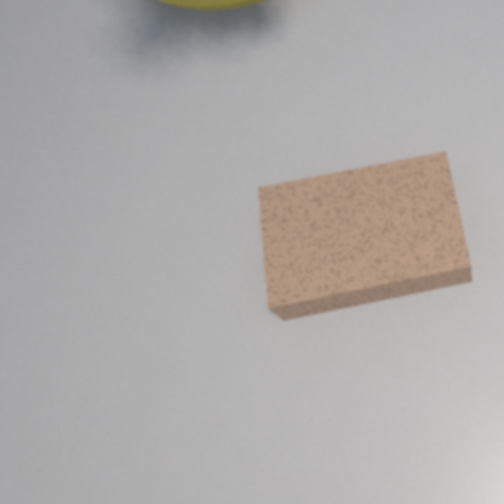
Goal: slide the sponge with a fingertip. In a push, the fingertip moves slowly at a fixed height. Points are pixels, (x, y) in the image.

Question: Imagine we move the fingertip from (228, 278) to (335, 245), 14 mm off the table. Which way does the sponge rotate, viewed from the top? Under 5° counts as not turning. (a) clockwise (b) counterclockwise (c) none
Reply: c

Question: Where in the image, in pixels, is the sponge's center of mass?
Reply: (365, 235)

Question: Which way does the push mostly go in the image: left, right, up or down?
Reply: right
